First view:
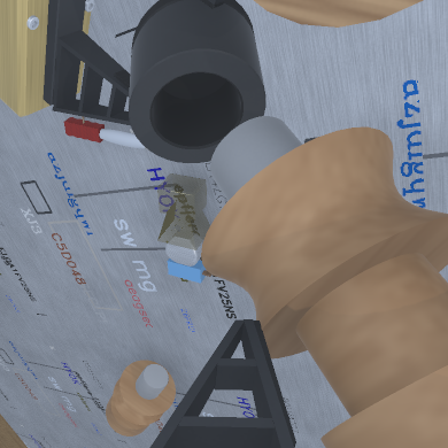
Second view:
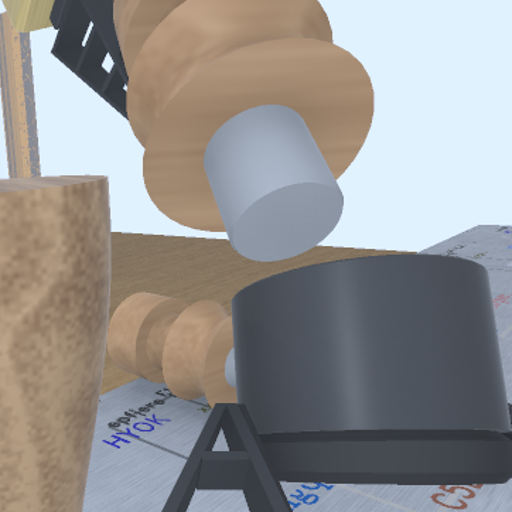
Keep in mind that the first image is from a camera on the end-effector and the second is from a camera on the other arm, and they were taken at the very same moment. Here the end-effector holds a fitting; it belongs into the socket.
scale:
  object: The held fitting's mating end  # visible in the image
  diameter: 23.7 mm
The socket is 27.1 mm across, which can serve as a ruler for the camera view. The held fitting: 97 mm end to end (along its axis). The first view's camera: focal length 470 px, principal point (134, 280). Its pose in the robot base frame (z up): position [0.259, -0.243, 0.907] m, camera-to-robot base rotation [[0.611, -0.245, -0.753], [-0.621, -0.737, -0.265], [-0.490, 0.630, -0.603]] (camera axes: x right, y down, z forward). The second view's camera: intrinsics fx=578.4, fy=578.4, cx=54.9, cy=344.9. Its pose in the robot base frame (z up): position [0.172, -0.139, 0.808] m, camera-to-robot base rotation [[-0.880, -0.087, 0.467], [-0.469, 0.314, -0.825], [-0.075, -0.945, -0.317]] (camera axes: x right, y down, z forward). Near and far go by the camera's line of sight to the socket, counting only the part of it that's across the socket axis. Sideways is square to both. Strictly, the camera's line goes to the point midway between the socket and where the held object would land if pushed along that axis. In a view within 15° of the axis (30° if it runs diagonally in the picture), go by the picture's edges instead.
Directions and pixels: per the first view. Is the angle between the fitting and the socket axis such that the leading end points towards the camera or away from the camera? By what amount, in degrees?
6 deg towards
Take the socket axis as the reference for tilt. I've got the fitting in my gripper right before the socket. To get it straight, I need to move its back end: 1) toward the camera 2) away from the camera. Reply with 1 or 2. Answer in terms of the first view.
1
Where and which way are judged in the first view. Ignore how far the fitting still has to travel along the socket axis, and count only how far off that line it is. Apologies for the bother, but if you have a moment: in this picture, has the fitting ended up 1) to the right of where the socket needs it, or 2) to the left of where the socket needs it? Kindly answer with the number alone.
1
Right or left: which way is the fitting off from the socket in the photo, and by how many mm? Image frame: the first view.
Right, 13.3 mm
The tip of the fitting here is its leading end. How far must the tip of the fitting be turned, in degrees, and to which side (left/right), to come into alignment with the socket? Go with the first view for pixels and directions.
23 degrees, right
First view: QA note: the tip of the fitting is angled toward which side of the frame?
Left
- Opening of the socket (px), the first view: (196, 113)
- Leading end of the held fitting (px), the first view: (246, 150)
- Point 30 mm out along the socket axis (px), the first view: (200, 186)
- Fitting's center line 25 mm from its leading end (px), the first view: (295, 214)
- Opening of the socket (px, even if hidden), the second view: (348, 292)
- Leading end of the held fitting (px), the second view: (286, 224)
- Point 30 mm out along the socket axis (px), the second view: (333, 143)
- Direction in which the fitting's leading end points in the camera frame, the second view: [0.08, 0.82, -0.56]
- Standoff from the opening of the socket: 18.3 mm
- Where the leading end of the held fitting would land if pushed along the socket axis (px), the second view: (293, 309)
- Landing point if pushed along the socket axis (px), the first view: (240, 107)
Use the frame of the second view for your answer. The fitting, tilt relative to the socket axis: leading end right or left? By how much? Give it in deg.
14 deg right
